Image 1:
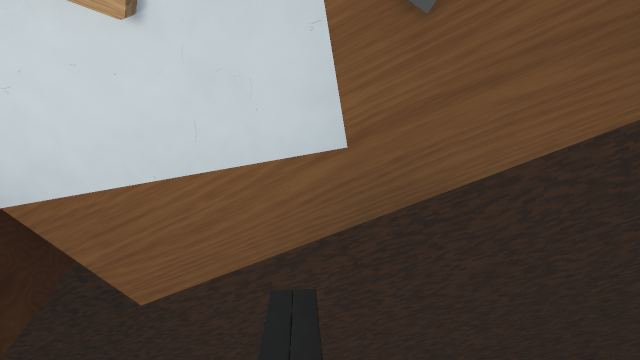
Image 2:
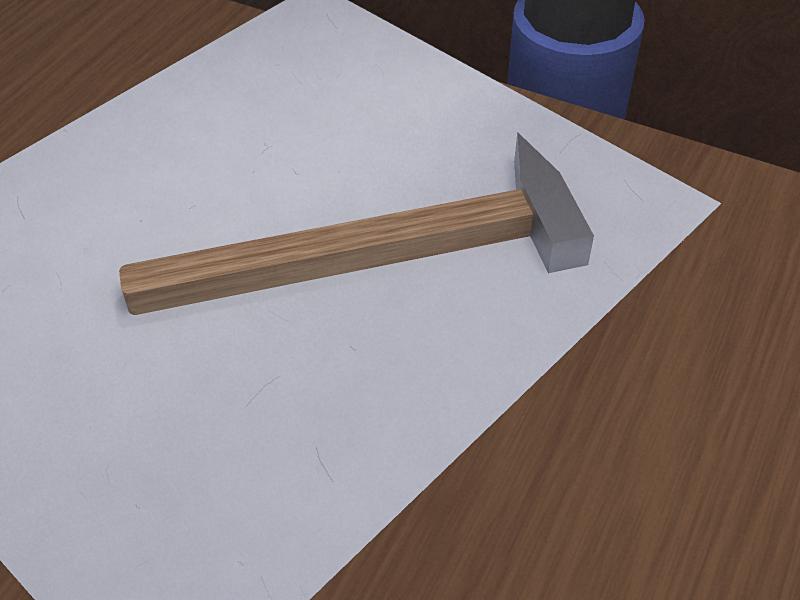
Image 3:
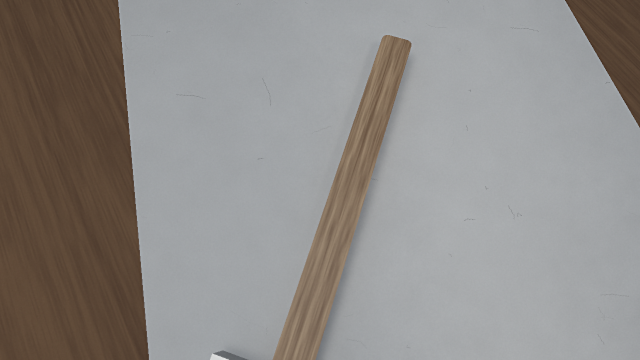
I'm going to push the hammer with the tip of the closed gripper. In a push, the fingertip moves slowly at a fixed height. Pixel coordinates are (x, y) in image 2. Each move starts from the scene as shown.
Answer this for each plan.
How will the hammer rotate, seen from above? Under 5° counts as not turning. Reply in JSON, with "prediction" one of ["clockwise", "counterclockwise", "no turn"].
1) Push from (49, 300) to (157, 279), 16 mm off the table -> {"prediction": "no turn"}
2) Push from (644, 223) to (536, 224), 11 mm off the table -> {"prediction": "clockwise"}
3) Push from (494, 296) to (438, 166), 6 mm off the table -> {"prediction": "clockwise"}
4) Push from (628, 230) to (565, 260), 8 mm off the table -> {"prediction": "clockwise"}
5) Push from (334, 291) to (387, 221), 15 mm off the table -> {"prediction": "clockwise"}
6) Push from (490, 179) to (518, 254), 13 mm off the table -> {"prediction": "counterclockwise"}
